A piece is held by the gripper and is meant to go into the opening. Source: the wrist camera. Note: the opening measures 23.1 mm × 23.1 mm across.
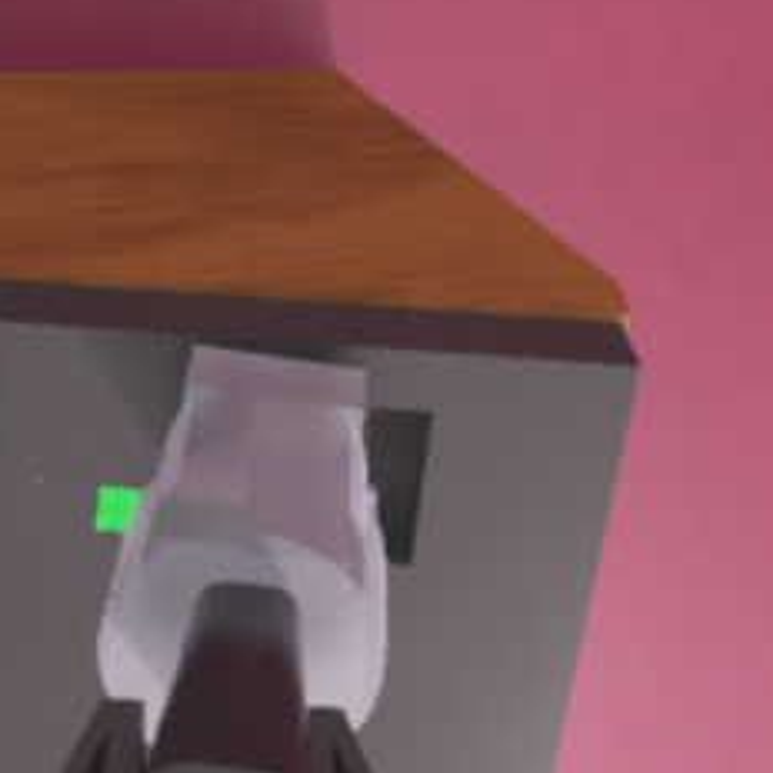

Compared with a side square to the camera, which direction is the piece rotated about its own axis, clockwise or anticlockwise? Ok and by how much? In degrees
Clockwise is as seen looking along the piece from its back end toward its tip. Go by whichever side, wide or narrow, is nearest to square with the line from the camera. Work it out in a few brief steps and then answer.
Across its tip, its midline runs from (190, 420) to (348, 443)
Square to the camera, that would run from (189, 421) to (348, 441)
So it's rolled about 1° clockwise
Answer: Clockwise, 1°
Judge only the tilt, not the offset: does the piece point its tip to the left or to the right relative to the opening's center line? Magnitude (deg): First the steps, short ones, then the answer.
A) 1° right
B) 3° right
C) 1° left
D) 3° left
Tip at (269, 431)
50 mm back along its center line: (242, 647)
If it were straight, that would be at (270, 649)
The difference has a component of 28.0 px to the left
At about 9.82 px/mm, that's 28.0 / 9.82 = 2.9 mm
Its back end leans asin(2.9 / 50) = 3° that way, so its tip points to the right
Answer: B
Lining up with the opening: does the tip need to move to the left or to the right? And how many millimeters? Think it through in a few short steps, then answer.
Tip at (269, 431), opening at (334, 485)
Gap along the axis ≈ 3.4 mm
Pushed straight in, it lands at (269, 419)
Its miss has a component of 63.0 px to the left
Scale that way ≈ 7.7 px/mm
Offset = 63.0 / 7.7 = 8.2 mm
Answer: Right, 8.2 mm
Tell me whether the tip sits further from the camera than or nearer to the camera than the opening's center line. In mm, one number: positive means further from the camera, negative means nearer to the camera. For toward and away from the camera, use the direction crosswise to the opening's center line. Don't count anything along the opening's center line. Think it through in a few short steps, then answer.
Tip at (269, 431), opening at (334, 485)
Gap along the axis ≈ 3.4 mm
Pushed straight in, it lands at (269, 419)
Its miss has a component of 68.2 px nearer to the camera
Scale that way ≈ 6.89 px/mm
Offset = 68.2 / 6.89 = 9.9 mm
Answer: -9.9
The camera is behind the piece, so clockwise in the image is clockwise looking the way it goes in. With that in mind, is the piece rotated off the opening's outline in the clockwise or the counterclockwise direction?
It's rotated off in the clockwise direction.
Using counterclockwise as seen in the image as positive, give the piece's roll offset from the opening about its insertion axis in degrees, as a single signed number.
-3
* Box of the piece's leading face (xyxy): [181, 346, 361, 512]
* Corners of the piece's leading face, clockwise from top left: (199, 346), (361, 370), (335, 512), (181, 489)
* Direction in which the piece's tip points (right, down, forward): [0.07, -0.53, 0.84]
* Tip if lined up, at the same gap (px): (335, 497)
